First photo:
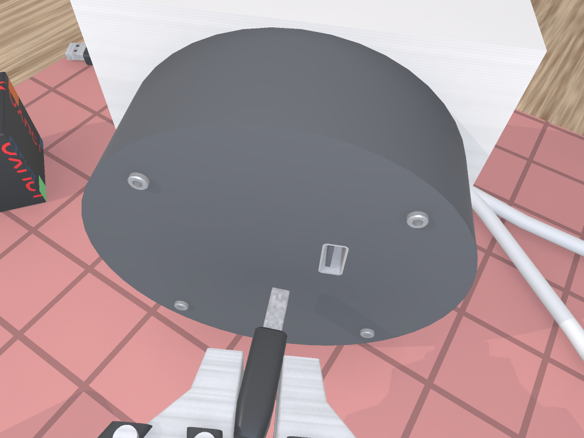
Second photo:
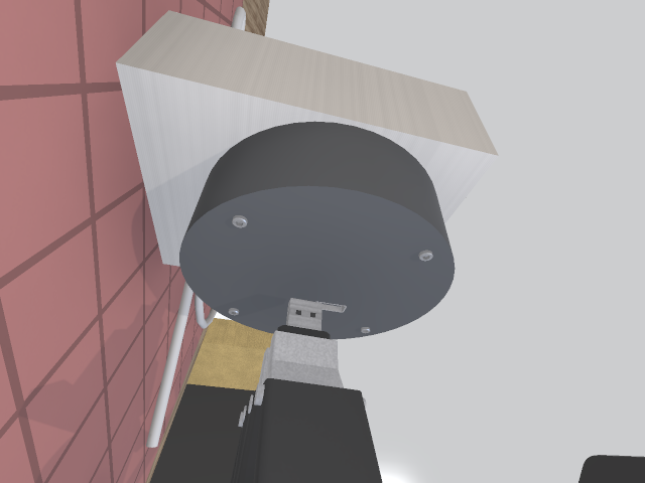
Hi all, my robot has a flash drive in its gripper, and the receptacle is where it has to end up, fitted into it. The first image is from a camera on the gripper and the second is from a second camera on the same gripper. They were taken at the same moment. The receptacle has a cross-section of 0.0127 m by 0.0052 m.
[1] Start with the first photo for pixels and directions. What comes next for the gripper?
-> Swing the flash drive's back end 2 degrees right, pivoting on its tip. Twist it 3 degrees counterclockwise, as seen from its back end. Move the flash drive 12.0 mm right and 12.2 mm to the near side. Then slide it straight in.

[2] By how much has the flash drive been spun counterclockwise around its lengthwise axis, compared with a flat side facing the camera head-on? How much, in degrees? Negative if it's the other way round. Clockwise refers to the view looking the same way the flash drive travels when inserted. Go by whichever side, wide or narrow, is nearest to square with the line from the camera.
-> 2

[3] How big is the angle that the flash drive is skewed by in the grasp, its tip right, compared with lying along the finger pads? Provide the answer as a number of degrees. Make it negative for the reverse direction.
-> 6
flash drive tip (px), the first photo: [279, 298]
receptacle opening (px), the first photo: [332, 260]
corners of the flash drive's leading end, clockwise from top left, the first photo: [272, 286], [289, 290], [286, 310], [270, 306]
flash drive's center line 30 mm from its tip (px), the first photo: [253, 418]
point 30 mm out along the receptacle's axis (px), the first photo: [320, 381]
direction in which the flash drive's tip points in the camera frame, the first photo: [0.17, -0.79, 0.59]
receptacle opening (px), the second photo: [329, 307]
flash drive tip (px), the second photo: [305, 302]
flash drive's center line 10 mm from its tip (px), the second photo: [303, 327]
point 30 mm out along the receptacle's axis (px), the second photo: [327, 381]
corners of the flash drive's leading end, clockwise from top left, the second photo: [290, 297], [322, 302], [319, 308], [288, 303]
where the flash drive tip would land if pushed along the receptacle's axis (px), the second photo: [306, 288]
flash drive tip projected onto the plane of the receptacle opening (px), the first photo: [283, 277]
